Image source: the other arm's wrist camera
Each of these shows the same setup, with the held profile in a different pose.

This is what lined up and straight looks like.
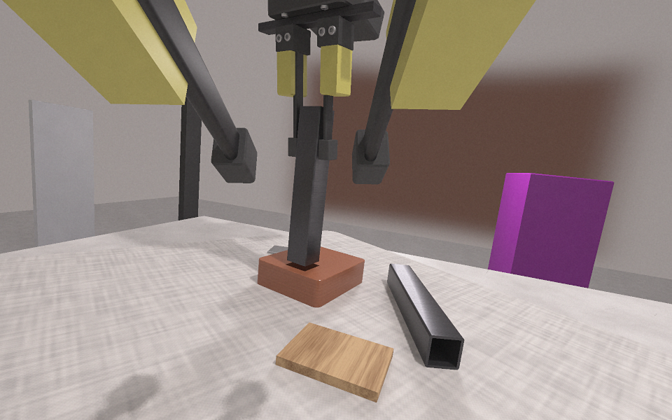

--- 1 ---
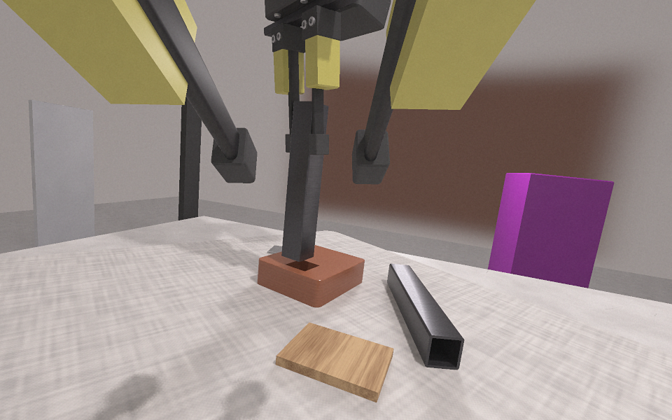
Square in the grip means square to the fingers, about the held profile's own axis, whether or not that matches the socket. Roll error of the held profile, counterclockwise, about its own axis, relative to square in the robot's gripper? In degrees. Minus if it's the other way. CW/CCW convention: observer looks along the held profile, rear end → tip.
+17
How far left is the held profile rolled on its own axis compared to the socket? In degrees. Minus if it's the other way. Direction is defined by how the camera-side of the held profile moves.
0
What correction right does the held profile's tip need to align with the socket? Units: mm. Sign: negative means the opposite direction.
+5
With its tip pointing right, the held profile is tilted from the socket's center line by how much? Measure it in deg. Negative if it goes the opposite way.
0
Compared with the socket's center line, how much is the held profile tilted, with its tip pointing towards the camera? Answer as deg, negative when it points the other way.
-1
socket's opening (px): (302,265)
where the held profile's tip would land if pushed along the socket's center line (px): (297,263)

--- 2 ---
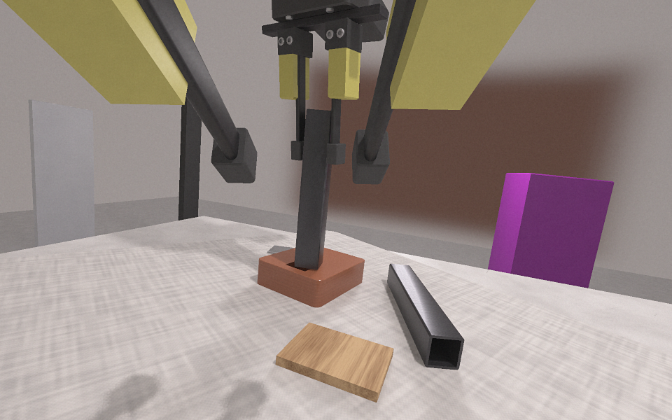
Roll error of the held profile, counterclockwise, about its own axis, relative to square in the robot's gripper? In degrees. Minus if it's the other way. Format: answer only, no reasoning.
+23
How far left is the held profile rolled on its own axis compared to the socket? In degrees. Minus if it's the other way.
-23
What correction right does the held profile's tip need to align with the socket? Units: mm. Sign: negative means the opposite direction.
-5
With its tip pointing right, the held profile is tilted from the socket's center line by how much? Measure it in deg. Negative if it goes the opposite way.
+1
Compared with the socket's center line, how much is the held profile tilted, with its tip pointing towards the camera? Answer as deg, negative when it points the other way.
-1
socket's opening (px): (302,265)
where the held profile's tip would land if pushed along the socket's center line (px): (308,265)

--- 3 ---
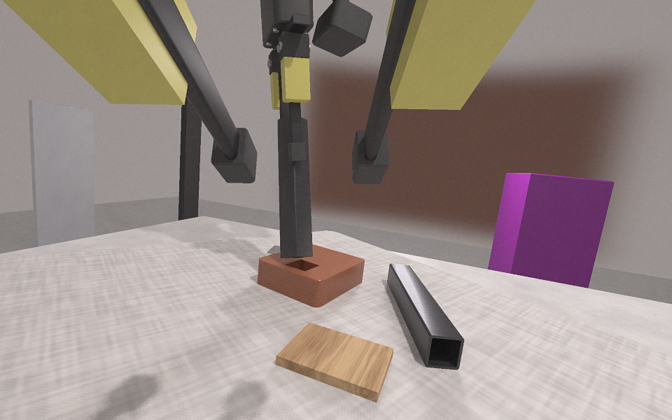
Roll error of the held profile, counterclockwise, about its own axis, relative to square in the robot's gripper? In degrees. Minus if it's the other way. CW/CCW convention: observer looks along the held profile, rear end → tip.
+31
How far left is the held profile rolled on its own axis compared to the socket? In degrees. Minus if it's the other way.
+6
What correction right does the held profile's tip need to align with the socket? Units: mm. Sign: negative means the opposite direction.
+6
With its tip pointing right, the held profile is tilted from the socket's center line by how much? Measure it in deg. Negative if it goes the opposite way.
+7
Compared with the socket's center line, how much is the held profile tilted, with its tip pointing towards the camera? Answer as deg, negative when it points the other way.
+20
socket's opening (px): (302,265)
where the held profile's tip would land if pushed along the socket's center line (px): (296,264)

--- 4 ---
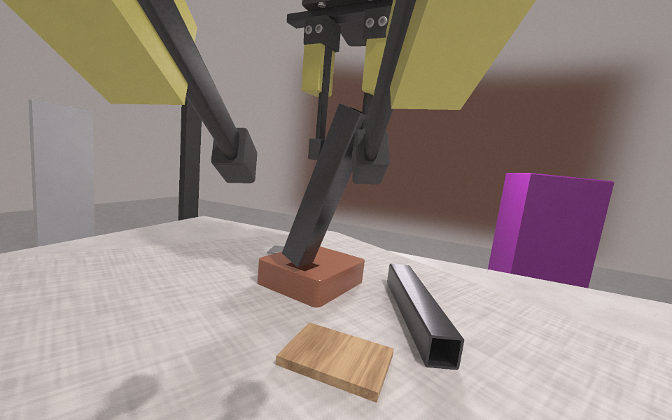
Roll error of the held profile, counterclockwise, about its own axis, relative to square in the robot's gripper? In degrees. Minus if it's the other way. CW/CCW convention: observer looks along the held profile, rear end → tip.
-8
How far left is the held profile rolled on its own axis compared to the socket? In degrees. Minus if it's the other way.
+3
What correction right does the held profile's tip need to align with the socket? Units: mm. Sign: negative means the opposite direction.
+5
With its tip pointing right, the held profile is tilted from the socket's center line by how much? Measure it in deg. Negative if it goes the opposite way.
-15
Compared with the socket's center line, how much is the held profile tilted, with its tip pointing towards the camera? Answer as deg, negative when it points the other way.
-14
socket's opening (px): (302,265)
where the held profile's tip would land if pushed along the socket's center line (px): (296,266)

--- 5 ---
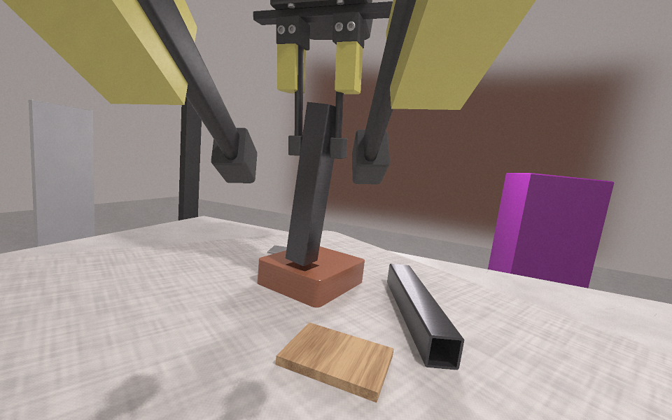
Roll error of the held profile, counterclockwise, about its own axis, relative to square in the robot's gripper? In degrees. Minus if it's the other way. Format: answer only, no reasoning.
-14
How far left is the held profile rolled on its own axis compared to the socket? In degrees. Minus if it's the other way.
-1
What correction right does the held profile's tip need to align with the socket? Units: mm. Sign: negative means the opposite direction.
+1
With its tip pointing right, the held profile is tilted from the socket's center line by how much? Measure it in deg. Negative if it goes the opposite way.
-3
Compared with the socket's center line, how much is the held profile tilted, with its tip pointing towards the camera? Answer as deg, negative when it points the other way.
-4
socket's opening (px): (302,265)
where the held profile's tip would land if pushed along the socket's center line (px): (300,265)

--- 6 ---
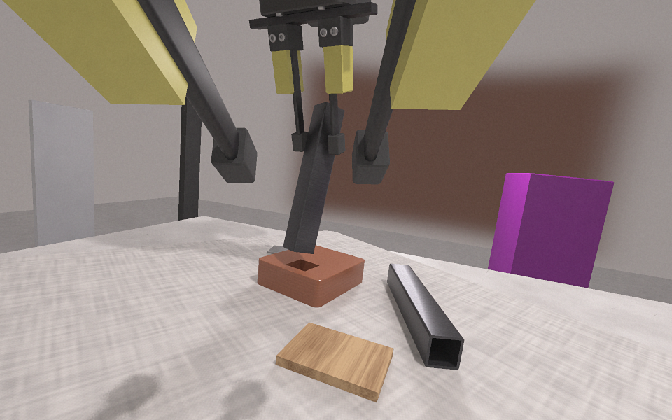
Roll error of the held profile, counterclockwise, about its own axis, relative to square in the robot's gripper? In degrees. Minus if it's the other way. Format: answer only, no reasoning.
-29
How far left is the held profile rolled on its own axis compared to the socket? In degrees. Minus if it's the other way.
+23
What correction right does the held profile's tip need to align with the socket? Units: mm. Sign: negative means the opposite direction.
+5
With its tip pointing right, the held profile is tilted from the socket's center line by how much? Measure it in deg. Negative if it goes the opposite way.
-7
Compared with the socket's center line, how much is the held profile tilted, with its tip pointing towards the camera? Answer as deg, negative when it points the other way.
+10
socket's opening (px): (302,265)
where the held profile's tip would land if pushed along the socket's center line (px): (296,263)

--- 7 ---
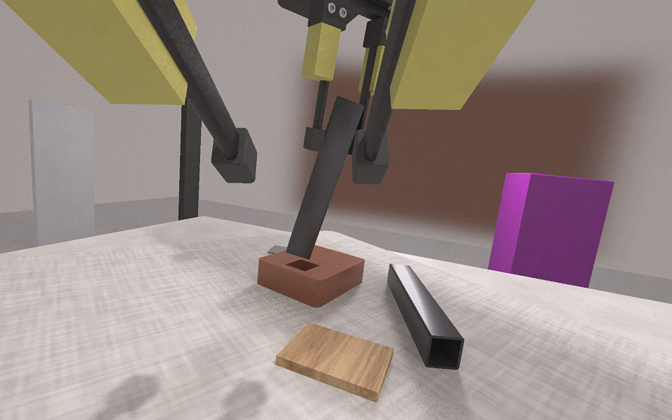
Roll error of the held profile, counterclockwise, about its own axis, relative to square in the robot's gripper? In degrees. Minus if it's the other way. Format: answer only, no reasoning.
-31
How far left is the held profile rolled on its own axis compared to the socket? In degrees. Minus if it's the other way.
-34
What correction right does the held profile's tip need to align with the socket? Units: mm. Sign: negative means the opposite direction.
+4
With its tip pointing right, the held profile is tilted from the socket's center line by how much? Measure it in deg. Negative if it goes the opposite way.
-12
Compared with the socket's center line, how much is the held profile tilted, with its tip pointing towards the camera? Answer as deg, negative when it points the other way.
-10
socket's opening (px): (302,265)
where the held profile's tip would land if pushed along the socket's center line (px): (297,265)
